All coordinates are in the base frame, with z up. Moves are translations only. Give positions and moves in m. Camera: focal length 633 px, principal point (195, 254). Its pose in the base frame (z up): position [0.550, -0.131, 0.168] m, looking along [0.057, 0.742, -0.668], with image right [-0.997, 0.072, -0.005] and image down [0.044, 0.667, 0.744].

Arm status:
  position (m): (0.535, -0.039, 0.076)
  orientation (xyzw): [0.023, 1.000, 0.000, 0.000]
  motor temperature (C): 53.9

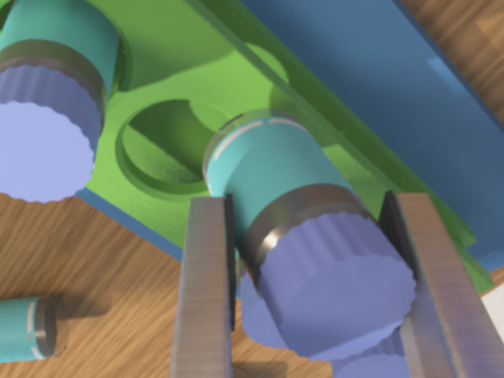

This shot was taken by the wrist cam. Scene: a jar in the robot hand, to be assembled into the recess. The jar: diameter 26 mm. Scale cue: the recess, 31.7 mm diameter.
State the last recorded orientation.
[0.023, 1.000, 0.000, 0.000]
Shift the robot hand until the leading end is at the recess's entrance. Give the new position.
(0.553, -0.031, 0.064)
